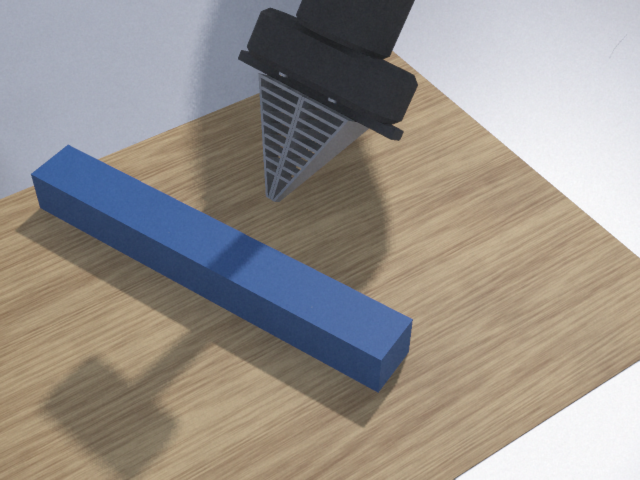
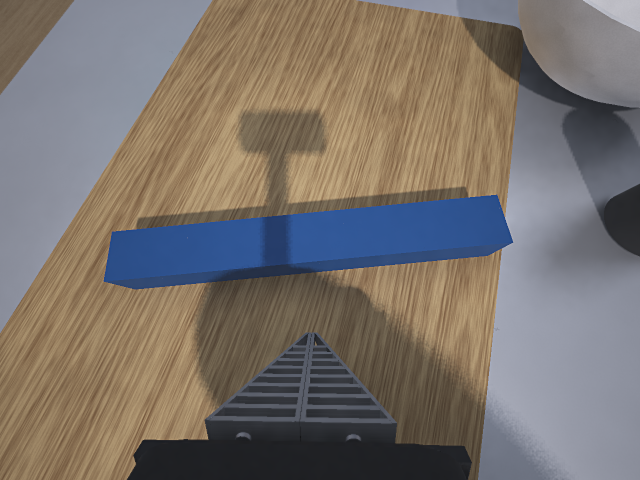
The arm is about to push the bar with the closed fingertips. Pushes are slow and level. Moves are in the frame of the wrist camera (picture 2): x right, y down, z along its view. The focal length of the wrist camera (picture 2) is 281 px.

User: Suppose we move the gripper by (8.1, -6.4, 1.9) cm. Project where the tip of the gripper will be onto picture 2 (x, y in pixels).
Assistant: (443, 222)

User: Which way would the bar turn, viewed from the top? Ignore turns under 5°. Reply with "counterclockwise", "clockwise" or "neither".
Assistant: counterclockwise
